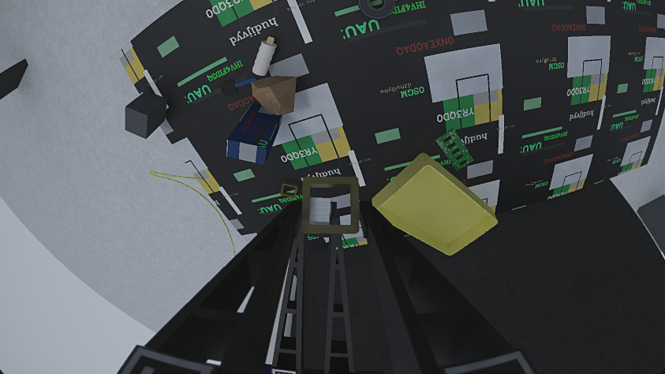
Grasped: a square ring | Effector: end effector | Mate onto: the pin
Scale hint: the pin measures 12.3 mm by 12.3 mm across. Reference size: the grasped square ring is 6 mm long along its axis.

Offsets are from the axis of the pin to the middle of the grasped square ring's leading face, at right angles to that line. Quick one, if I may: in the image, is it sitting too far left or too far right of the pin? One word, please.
right
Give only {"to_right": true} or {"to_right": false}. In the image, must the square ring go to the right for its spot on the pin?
{"to_right": false}
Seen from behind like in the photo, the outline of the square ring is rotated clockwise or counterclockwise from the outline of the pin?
counterclockwise
